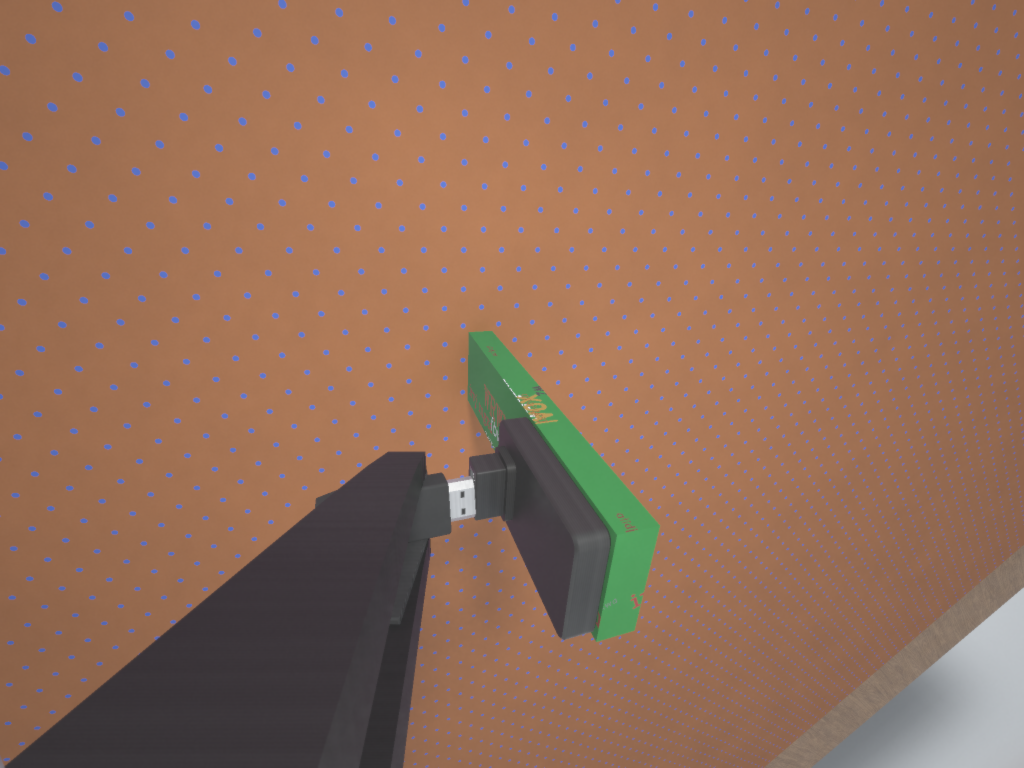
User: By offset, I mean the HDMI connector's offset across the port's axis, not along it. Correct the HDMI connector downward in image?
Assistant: No

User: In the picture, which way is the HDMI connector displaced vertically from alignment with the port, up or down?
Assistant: Down
